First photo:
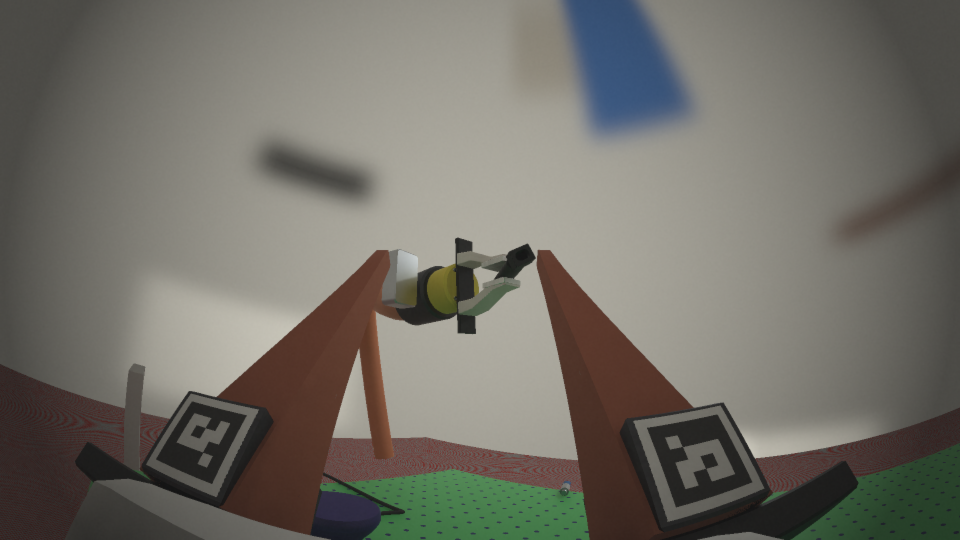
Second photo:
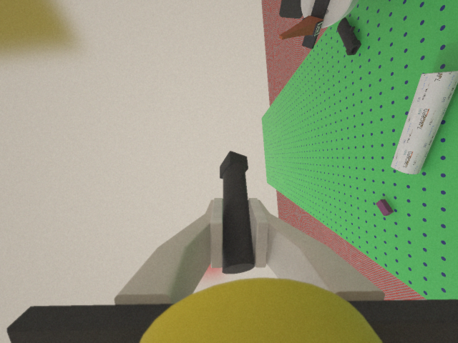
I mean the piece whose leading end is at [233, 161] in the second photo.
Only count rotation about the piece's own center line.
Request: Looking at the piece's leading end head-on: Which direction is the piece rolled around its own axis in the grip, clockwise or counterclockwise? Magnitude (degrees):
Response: 24° counterclockwise

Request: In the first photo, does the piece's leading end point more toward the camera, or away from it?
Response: toward

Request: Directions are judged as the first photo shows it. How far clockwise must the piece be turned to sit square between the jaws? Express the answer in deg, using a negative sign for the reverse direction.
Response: 24

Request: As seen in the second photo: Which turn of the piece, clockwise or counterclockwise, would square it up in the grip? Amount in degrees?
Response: 24° counterclockwise

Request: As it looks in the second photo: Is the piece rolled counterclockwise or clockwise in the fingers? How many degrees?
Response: 24° clockwise
